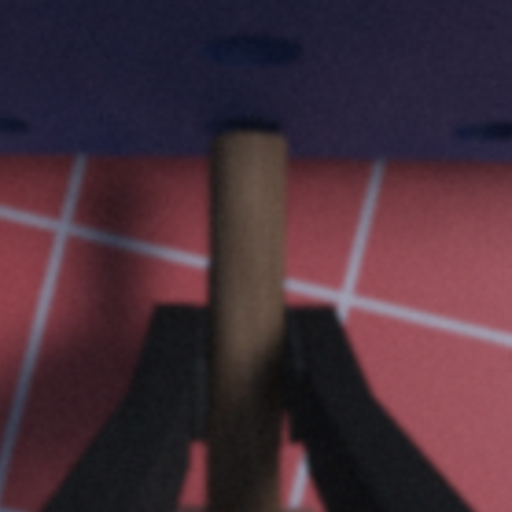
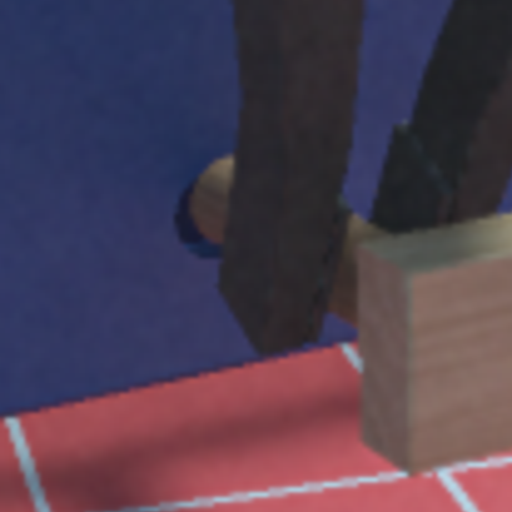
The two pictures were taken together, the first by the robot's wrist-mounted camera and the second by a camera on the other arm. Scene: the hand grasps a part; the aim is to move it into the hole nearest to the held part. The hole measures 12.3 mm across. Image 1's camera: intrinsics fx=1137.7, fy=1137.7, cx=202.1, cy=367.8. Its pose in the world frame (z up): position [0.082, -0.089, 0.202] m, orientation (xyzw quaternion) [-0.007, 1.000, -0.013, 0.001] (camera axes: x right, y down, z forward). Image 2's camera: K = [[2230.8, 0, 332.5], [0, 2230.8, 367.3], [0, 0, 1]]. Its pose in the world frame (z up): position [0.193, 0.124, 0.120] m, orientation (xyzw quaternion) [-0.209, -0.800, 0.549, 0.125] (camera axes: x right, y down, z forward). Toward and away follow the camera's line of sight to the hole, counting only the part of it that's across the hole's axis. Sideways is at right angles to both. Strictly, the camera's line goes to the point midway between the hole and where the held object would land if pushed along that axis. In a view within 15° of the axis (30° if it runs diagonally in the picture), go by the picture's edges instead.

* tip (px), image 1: [247, 142]
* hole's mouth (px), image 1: [241, 128]
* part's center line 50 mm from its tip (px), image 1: [243, 482]
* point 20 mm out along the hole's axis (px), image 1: [239, 261]
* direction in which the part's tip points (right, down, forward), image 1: [0.01, -1.00, 0.03]
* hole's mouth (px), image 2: [217, 214]
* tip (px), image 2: [231, 199]
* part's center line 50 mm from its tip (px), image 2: [427, 311]
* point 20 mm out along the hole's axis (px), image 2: [287, 255]
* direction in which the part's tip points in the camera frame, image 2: [-0.47, -0.31, 0.83]
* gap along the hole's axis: 3 mm
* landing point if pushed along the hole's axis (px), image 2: [222, 194]
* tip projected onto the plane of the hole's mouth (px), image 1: [248, 124]

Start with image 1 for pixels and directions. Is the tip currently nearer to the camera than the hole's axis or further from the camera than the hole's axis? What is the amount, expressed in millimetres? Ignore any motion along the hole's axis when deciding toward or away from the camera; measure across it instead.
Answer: nearer, 2 mm

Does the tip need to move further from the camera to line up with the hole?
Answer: yes

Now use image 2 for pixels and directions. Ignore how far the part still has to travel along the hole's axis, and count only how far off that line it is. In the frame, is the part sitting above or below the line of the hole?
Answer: Above

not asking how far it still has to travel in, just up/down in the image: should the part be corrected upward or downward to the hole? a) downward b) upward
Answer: a
